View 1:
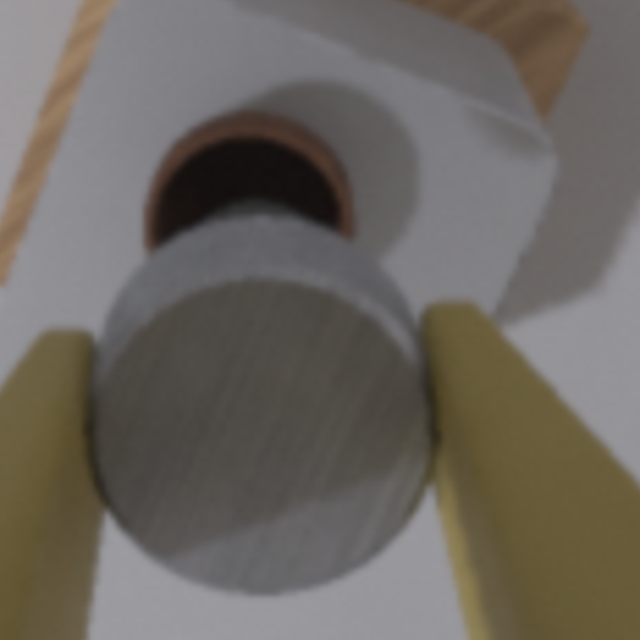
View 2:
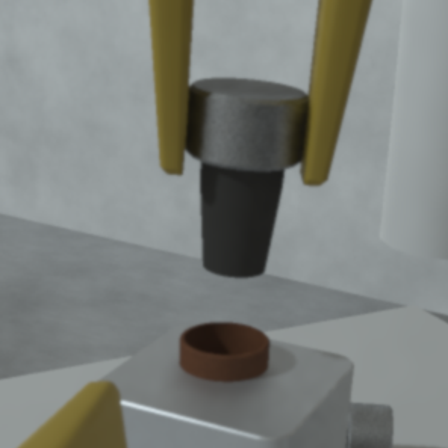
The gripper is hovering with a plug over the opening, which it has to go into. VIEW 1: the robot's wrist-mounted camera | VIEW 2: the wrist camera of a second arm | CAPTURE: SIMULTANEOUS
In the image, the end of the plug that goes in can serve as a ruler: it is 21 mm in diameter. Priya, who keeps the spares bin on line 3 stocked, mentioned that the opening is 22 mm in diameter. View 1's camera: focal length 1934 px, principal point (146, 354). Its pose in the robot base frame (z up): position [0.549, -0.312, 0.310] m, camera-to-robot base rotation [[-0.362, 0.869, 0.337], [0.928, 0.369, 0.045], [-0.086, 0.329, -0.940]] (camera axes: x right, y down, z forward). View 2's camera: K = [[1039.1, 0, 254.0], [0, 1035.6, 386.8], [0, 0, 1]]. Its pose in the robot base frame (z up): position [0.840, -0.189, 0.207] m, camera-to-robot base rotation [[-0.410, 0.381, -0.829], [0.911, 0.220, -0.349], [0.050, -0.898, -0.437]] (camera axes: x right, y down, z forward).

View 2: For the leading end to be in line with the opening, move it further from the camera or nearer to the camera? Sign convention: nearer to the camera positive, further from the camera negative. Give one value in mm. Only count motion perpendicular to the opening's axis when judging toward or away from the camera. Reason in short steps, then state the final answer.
View 2: leading end at (233, 267), opening at (224, 338)
View 1: leading end at (256, 278), opening at (248, 229)
Let g be the gap along the axis, d the offset away from view 2's camera, and s the offset to the right in view 2
s ≈ 1.6 mm
In view 2 it looks 18.7 mm out along the axis: 0.92 g + 0.4 d = 18.7
In view 1 it looks 5.0 mm out along the axis: 0.27 g - 0.95 d - 0.16 s = 5.0
Solving: g = 20.2 mm, d = 0.2 mm
Answer: 0.2
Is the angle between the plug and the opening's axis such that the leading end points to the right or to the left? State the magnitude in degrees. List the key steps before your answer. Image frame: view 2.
Leading end at (233, 267)
30 mm back along its center line: (243, 153)
If it were straight, that would be at (238, 152)
The difference has a component of 5.1 px to the right
At about 4.03 px/mm, that's 5.1 / 4.03 = 1.3 mm
Its rear end leans asin(1.3 / 30) = 2° that way, so its leading end points to the left
Answer: 2 degrees left
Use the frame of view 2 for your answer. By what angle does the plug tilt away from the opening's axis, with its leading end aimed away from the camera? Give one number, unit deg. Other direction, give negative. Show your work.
If it were straight, the plug would be seen about 71° from end-on
It's seen about 71° from end-on
Its rear end leans 71 - 71 = 0°
Answer: 0
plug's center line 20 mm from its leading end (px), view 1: (258, 338)
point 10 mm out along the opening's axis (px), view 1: (244, 253)
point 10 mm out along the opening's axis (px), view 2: (226, 303)
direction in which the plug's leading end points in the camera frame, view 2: [-0.09, 0.90, 0.43]
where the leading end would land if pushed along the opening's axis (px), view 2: (230, 338)
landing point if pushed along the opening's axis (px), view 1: (261, 226)
